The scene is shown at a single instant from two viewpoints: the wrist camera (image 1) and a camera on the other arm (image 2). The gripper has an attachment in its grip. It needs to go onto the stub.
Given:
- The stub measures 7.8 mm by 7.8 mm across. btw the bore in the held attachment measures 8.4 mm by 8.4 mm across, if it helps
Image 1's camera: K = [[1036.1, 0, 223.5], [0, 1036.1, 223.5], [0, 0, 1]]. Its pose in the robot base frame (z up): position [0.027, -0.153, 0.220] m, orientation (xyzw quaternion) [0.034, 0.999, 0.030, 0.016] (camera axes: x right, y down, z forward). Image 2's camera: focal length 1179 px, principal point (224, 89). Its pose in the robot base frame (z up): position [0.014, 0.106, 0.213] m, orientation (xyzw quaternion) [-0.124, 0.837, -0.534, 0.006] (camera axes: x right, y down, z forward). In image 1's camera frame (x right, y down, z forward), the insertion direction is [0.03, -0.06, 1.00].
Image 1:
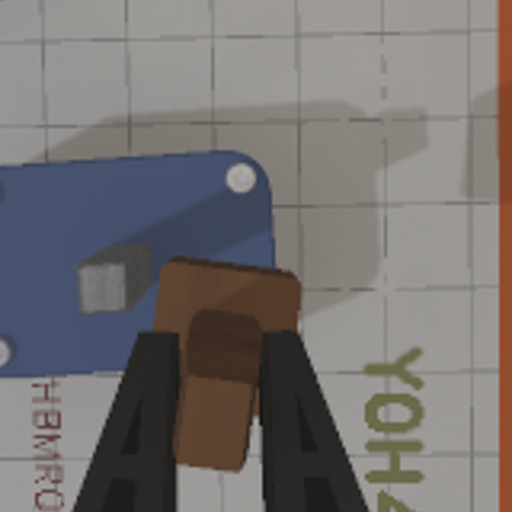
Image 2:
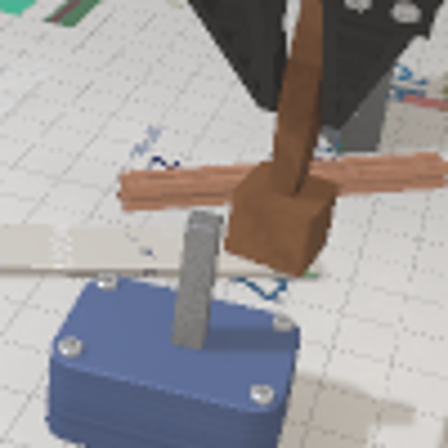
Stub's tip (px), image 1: (102, 288)
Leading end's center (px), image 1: (225, 326)
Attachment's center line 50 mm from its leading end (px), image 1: (218, 387)
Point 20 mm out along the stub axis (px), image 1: (80, 306)
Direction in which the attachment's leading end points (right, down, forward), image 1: [0.02, -0.03, 1.00]
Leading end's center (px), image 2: (275, 246)
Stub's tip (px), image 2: (205, 219)
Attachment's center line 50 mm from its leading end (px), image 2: (313, 51)
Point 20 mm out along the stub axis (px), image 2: (215, 147)
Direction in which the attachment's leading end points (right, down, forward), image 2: [-0.15, 0.90, 0.40]
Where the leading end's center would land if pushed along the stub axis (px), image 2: (275, 250)
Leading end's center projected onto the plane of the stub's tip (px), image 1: (225, 325)
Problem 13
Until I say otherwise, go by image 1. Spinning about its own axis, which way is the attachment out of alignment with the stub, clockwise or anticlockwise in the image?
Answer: It's out clockwise.
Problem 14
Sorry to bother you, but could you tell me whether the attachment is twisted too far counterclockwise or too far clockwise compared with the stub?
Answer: Clockwise
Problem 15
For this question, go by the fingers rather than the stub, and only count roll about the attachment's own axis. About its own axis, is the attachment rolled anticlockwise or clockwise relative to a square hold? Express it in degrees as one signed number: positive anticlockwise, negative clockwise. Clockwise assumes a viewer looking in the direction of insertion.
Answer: -8
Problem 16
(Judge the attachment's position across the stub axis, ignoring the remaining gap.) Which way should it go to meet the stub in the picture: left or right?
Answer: Left
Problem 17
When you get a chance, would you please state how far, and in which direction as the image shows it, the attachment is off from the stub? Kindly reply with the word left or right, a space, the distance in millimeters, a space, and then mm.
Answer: right 19 mm
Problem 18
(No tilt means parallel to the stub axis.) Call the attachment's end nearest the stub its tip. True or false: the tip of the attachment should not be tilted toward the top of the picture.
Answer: False
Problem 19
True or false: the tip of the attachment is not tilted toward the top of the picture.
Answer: True
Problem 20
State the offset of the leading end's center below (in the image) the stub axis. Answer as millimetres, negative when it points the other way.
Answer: 6
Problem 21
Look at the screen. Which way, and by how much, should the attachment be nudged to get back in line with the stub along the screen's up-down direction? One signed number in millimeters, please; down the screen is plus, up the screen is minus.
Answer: -6 mm
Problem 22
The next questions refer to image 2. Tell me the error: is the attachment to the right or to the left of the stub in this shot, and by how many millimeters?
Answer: To the right, 18 millimeters
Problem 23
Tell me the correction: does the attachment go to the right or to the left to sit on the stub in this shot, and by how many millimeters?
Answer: To the left, 18 millimeters
